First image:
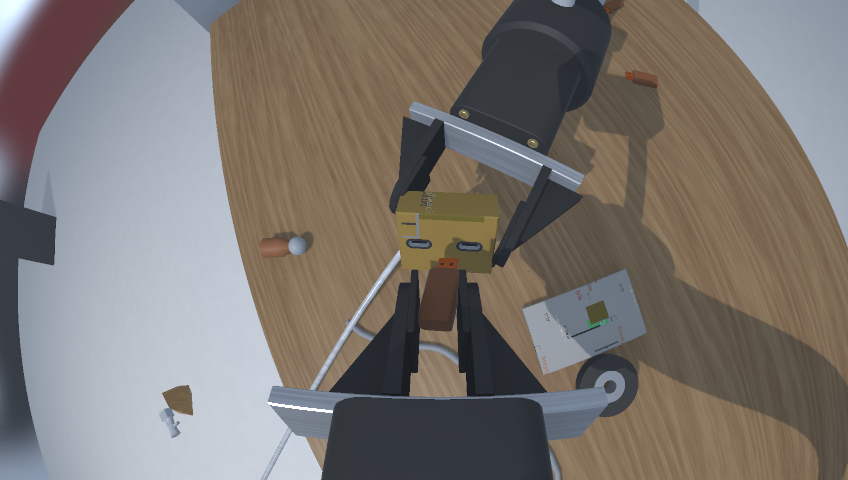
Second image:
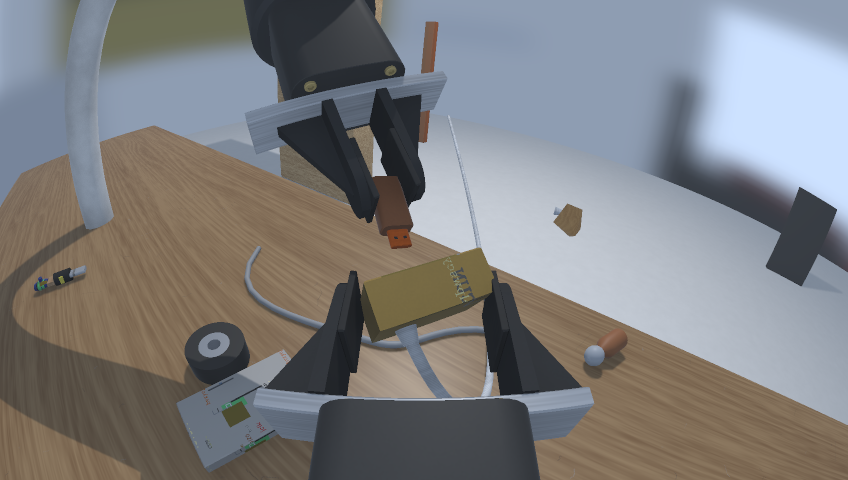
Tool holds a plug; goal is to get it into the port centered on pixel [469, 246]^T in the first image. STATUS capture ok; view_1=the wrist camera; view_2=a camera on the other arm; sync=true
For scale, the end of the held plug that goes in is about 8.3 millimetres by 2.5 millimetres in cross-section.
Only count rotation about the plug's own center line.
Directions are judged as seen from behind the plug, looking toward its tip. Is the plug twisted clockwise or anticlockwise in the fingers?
anticlockwise
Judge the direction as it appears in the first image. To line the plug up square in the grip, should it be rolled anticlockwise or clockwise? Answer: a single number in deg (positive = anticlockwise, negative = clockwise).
-11.6
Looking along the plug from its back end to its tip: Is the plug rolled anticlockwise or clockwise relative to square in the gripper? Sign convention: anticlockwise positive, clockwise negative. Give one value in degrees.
11.6
